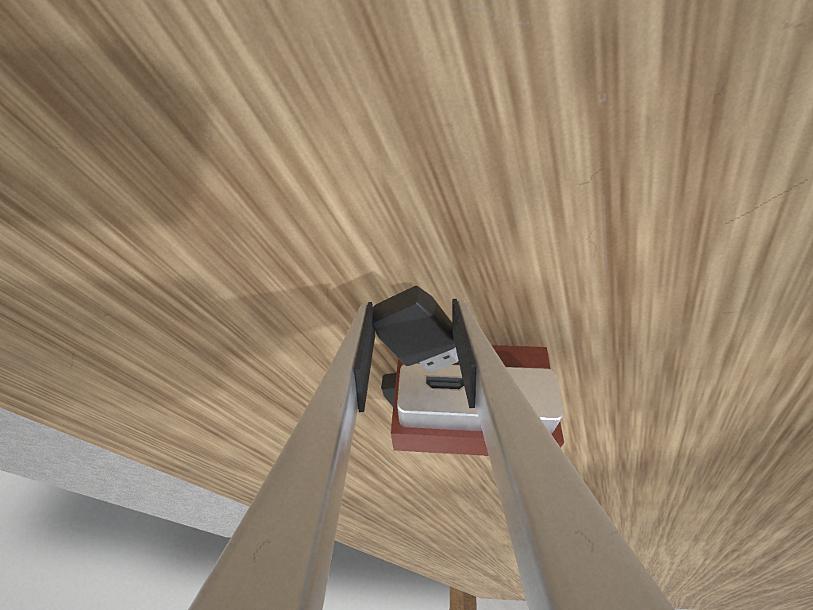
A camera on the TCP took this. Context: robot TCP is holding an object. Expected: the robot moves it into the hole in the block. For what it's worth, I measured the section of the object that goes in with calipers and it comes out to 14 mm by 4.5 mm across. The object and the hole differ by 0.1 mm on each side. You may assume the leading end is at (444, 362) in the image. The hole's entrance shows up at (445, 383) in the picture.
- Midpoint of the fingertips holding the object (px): (412, 317)
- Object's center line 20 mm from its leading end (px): (413, 326)
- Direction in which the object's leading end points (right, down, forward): [0.54, 0.64, 0.55]
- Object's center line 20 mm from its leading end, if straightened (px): (446, 327)

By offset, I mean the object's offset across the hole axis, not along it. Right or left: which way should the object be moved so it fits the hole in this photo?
right

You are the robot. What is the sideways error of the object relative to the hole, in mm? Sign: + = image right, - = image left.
-0.9 mm

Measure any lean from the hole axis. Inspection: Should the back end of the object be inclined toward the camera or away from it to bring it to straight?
The back end should be inclined 5° toward the camera.

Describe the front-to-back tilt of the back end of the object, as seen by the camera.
Leaning away from the camera

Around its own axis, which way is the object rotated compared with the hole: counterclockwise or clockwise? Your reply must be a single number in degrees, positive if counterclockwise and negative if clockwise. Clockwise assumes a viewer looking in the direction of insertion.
+5

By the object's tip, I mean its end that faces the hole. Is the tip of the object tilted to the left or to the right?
The tip is tilted to the right.

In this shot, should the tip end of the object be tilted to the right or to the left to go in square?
It should be tilted to the left.
